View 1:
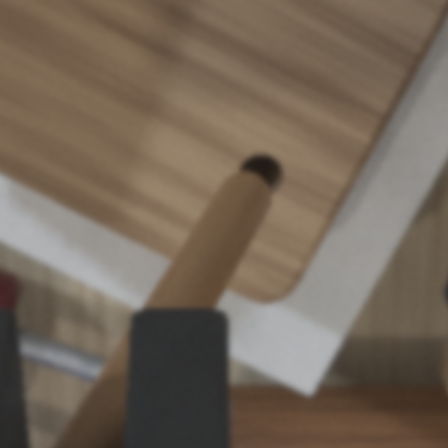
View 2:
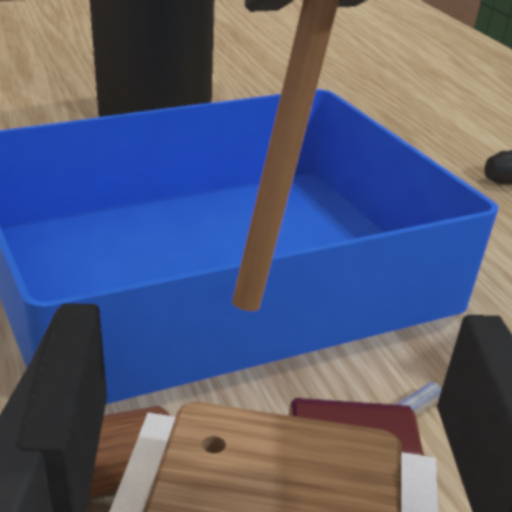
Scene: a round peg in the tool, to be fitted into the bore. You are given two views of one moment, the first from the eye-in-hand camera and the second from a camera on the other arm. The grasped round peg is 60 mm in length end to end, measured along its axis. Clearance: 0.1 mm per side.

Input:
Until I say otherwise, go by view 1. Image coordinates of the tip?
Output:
(245, 197)
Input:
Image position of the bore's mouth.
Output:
(260, 176)
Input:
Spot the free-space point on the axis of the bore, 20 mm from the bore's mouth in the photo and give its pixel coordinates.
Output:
(267, 214)
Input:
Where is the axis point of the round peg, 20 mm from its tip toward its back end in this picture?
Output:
(195, 281)
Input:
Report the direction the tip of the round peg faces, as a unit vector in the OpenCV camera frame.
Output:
[0.22, -0.45, 0.87]
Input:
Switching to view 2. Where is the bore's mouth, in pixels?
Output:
(213, 444)
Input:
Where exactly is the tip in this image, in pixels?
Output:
(245, 304)
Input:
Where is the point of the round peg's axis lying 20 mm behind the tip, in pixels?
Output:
(274, 189)
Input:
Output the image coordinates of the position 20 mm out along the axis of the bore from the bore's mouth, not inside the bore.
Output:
(216, 371)
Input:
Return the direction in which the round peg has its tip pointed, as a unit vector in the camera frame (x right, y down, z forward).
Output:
[-0.20, 0.83, 0.52]
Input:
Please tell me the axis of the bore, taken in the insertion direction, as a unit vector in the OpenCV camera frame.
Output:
[-0.03, 0.74, 0.68]
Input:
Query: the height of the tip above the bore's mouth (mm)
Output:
38.8 mm
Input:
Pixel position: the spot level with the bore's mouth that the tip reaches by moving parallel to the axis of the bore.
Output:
(234, 461)
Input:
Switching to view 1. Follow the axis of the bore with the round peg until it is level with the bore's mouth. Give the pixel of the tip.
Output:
(236, 125)
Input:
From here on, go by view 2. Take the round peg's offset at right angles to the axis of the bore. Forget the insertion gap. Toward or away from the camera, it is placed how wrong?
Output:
Too much toward the camera
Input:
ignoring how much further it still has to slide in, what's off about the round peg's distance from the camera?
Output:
it's too close
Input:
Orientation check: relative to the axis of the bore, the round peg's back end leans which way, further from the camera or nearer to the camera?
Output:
further
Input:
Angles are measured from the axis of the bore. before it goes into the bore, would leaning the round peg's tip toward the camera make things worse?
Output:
yes
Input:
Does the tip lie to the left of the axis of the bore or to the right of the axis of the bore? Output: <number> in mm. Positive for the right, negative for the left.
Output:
4.5
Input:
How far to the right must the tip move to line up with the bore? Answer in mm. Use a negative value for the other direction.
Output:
-4.5
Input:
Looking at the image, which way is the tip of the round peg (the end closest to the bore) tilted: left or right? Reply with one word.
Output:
left
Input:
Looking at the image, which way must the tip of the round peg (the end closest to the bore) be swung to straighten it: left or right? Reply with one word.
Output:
right
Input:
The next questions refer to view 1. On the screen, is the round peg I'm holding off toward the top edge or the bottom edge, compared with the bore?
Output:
top
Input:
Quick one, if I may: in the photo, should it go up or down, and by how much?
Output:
Down, 5.7 mm
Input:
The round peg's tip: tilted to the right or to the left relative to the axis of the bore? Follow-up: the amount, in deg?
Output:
right, 12.6°
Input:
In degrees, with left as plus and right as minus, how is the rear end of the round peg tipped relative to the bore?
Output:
+12.6°
